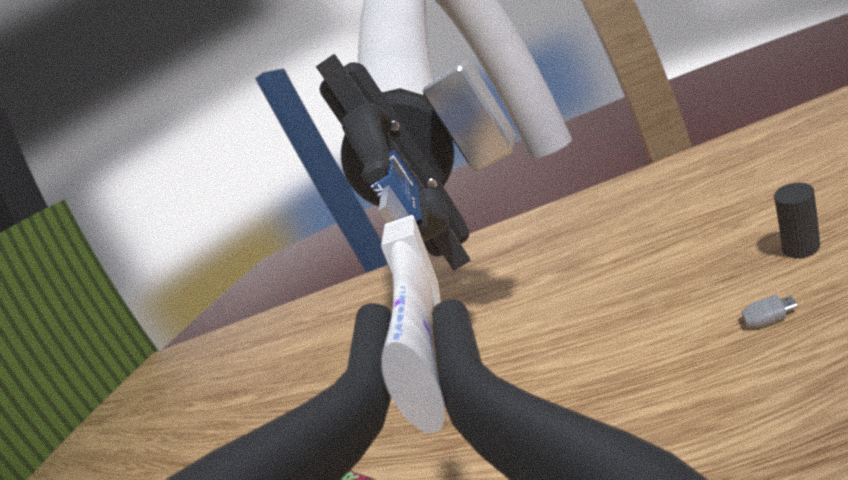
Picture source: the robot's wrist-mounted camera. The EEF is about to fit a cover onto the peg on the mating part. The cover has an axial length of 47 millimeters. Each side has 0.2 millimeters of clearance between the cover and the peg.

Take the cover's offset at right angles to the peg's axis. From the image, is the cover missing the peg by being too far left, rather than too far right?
No
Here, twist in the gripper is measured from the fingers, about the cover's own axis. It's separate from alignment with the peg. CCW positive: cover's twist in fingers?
+17°
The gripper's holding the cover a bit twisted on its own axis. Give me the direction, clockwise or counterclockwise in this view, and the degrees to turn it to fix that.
Clockwise, 17°
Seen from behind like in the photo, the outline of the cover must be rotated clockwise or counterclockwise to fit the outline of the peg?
counterclockwise
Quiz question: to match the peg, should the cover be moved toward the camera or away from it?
Away from it
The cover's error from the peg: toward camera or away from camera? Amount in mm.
Toward camera, 3 mm.
